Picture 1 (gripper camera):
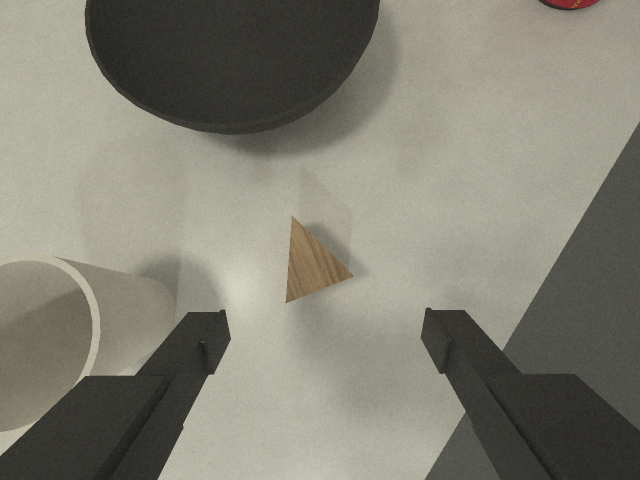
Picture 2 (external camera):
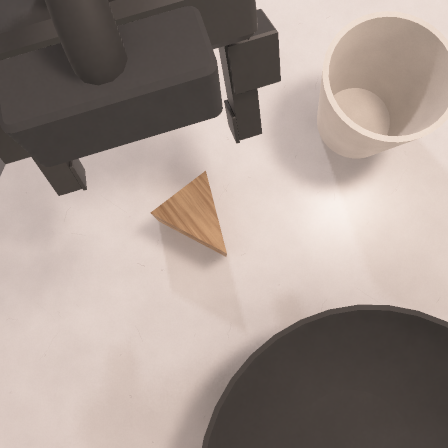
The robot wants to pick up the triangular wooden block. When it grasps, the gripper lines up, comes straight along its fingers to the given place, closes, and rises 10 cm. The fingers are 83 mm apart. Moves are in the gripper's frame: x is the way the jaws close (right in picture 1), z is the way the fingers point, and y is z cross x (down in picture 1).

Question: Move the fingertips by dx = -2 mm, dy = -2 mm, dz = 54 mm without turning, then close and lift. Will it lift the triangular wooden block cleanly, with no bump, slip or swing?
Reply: Yes

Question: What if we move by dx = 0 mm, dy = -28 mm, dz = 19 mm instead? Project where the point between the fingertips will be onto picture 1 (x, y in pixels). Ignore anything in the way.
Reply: (323, 245)

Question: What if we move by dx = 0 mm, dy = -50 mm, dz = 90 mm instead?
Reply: (322, 179)

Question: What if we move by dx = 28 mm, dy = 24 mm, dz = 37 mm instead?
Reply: (370, 312)

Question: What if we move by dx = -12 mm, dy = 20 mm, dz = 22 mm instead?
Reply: (303, 324)
